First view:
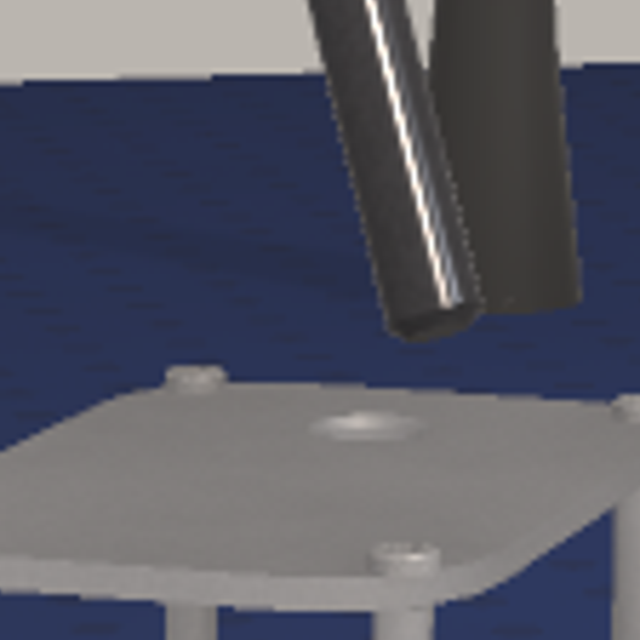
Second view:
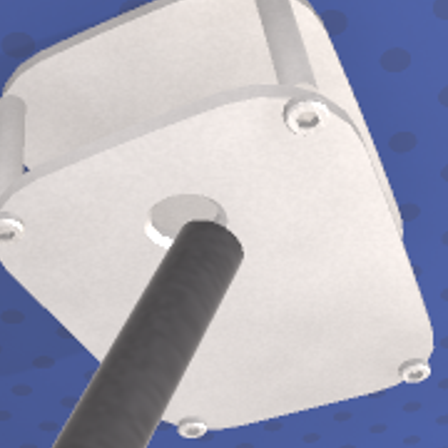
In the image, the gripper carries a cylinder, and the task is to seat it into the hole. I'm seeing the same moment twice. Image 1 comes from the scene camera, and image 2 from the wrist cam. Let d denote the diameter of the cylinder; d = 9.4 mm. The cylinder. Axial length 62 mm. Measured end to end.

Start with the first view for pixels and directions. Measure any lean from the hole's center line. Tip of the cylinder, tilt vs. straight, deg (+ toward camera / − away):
22.0°
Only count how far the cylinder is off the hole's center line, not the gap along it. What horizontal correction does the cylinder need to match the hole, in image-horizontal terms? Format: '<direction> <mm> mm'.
left 6.2 mm
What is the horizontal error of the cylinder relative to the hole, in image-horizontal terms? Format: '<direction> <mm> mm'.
right 6.2 mm
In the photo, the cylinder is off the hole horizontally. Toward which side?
The right side
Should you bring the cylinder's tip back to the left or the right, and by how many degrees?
The left, 14.5°
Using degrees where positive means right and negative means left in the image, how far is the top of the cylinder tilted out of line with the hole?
-14.5°
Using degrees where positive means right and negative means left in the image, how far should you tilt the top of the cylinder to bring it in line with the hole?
14.5°
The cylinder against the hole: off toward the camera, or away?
away
